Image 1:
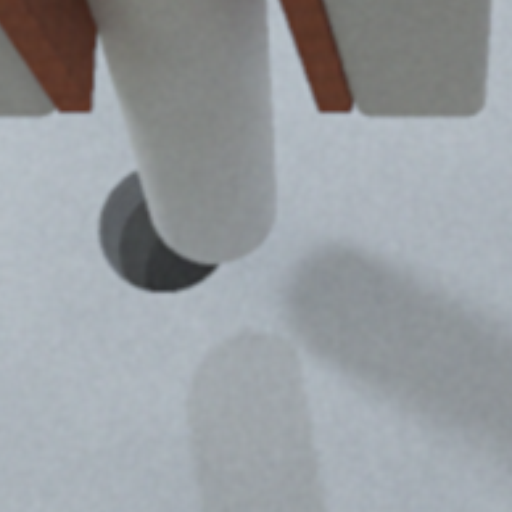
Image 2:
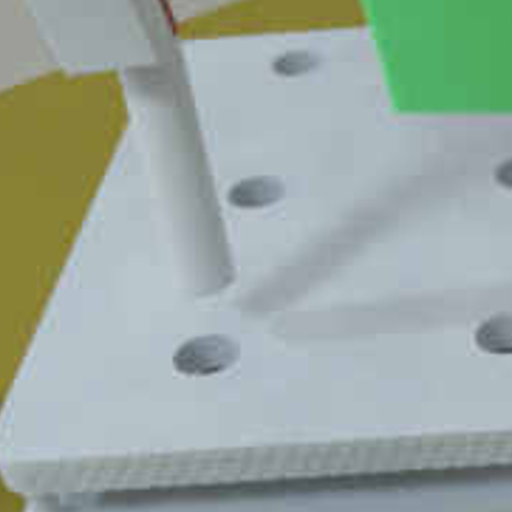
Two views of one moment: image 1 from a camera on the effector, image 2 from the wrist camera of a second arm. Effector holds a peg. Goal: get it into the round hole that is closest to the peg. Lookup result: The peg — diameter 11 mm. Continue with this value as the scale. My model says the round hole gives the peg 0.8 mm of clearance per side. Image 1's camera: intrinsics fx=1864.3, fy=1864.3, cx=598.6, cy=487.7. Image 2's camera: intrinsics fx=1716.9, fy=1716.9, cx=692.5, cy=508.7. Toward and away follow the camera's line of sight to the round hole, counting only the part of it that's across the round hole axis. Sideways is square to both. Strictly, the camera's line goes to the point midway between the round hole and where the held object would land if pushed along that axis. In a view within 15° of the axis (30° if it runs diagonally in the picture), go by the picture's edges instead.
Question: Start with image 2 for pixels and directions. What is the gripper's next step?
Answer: Swing the peg's top 3 degrees to the left and 8 degrees toward the viewer, pivoting on its tip. Shift the peg 3.7 mm to the left and 5.8 mm toward the viewer. Then slide it straight in.
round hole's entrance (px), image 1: [165, 227]
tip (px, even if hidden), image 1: [214, 205]
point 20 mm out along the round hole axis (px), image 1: [109, 164]
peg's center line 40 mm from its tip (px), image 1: [185, 37]
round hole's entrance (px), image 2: [207, 354]
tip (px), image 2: [206, 284]
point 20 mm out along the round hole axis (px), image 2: [177, 262]
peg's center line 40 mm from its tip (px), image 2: [152, 69]
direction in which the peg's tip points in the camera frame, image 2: [0.07, 0.83, 0.55]
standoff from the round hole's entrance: 10.6 mm
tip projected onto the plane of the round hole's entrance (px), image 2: [221, 331]
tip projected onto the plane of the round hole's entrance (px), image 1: [237, 236]
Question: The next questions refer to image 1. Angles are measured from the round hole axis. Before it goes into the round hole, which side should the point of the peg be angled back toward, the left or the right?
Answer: It should be angled back toward the right.
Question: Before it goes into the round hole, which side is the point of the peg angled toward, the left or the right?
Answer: It's angled toward the left.
